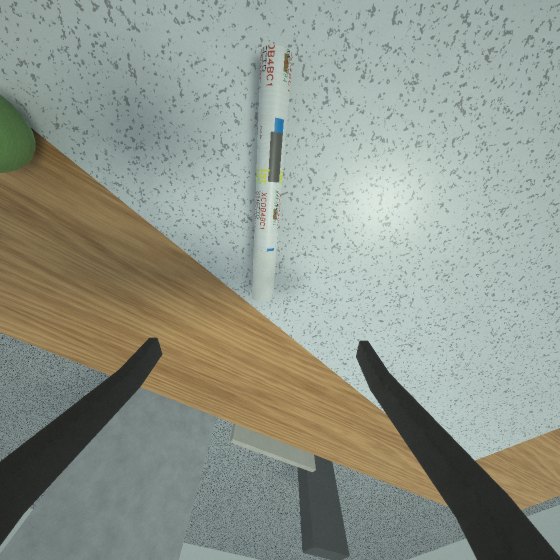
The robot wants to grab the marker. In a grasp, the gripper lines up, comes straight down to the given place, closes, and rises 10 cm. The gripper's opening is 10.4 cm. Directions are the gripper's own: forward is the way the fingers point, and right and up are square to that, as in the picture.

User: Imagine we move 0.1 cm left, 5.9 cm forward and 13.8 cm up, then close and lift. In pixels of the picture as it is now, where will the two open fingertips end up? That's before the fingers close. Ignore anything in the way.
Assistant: [156, 47] and [365, 51]

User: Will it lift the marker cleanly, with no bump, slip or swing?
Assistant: Yes

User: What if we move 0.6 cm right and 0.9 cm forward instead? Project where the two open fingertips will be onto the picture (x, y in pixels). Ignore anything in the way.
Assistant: [179, 335] and [363, 337]

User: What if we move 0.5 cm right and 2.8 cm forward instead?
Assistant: [190, 315] and [351, 317]

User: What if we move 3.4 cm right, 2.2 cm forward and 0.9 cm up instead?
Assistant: [232, 309] and [404, 312]

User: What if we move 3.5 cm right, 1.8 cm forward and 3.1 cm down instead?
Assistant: [236, 363] and [392, 365]

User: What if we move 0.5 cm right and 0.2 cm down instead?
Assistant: [169, 350] and [365, 352]

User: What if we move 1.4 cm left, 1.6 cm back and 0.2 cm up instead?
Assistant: [109, 368] and [338, 371]

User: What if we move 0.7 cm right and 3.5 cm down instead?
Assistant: [185, 391] and [359, 393]
